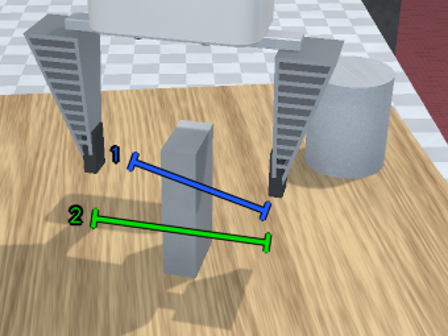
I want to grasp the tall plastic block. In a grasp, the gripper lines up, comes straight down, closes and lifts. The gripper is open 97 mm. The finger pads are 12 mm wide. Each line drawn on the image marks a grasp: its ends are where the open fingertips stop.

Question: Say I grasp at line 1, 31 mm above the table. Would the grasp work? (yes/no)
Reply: no
